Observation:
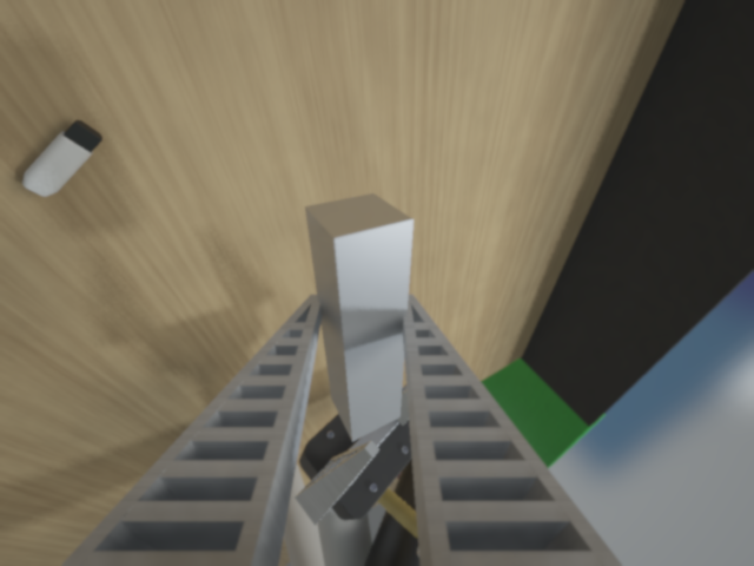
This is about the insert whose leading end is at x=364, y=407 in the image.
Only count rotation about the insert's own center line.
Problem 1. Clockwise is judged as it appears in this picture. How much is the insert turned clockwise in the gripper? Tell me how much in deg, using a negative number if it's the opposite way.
-28
